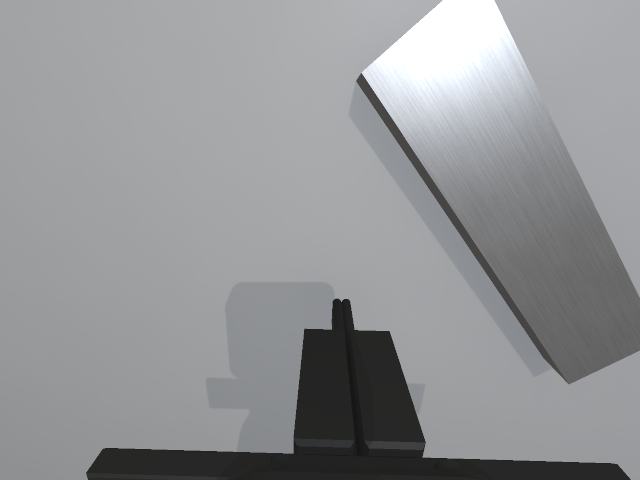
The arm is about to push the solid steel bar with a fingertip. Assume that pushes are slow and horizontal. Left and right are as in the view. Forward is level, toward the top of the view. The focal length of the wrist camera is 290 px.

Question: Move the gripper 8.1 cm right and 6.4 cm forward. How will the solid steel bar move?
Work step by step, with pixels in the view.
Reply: The push goes from (340, 311) to (559, 169).
In the view, it goes mostly right.
The center of mass is at (520, 221).
The push's line passes above the center of mass.
Pushing right, above the center of mass, turns it clockwise.
Answer: It slides, and turns clockwise by about 30° (seen from above).

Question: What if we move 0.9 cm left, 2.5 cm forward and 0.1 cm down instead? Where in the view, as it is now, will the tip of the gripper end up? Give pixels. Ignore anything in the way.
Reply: (322, 260)

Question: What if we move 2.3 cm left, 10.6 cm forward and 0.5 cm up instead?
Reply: (275, 34)

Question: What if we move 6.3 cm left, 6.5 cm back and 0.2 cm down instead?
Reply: (222, 408)
